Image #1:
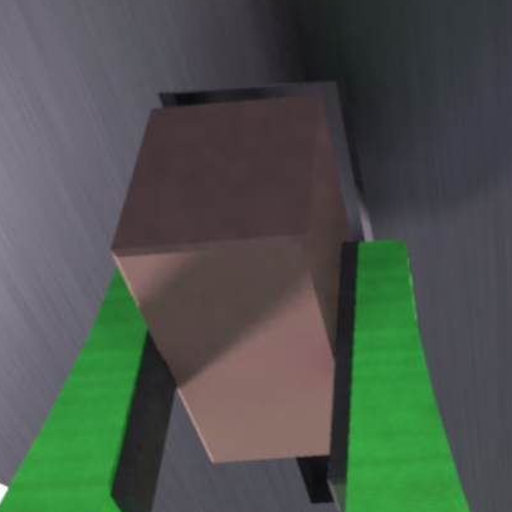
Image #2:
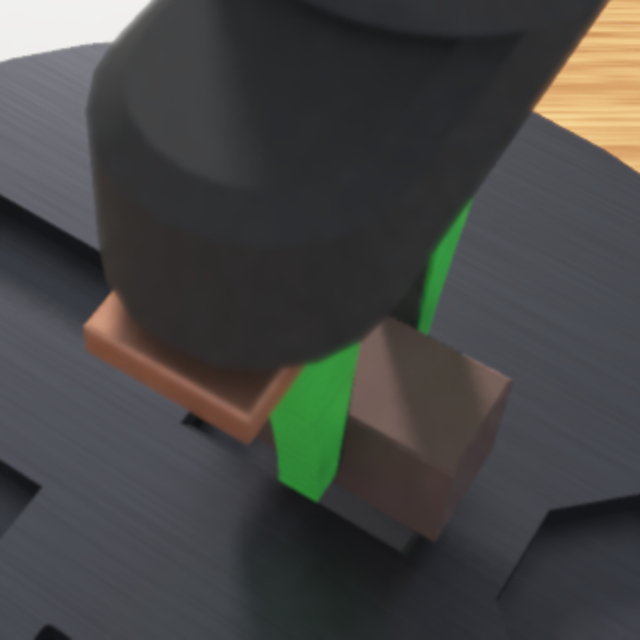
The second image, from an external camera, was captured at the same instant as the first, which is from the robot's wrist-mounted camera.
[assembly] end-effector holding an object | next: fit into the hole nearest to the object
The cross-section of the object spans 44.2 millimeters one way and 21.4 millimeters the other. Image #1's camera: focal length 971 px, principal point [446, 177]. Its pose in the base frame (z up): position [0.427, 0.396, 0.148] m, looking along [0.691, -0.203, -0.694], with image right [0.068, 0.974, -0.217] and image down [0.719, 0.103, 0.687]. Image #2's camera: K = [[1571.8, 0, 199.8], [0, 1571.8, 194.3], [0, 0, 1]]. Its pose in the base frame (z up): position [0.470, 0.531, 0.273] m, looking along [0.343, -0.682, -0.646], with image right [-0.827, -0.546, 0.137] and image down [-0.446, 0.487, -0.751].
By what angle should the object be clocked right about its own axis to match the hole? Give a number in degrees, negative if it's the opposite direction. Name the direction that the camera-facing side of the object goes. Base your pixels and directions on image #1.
1

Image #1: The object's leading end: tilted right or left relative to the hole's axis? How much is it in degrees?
0°

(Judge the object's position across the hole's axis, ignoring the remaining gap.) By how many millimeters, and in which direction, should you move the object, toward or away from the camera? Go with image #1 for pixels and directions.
5.5 mm away from the camera

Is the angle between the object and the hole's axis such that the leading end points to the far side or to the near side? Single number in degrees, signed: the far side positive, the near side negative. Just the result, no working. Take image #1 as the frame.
0

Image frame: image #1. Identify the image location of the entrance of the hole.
[283, 210]

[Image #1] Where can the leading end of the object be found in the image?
[272, 219]

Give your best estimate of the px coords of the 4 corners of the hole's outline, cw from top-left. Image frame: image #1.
[171, 100], [334, 88], [374, 299], [242, 308]

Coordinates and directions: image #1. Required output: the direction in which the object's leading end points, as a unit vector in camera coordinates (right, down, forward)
[-0.03, -0.69, 0.72]

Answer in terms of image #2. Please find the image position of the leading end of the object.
[354, 434]

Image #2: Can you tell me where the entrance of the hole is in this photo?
[325, 437]

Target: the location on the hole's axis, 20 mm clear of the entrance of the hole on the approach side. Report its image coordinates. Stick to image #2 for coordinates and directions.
[332, 382]

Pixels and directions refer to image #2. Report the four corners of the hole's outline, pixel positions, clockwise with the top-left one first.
[255, 337], [462, 454], [401, 548], [190, 421]

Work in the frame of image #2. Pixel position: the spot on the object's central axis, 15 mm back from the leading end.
[361, 392]

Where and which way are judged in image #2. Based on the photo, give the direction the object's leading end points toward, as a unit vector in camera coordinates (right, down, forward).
[0.00, 0.60, 0.80]

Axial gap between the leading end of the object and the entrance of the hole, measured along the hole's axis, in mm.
7.3 mm

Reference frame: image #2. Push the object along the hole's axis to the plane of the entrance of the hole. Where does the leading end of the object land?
[351, 453]

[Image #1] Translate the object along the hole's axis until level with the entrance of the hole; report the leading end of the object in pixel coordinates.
[277, 183]
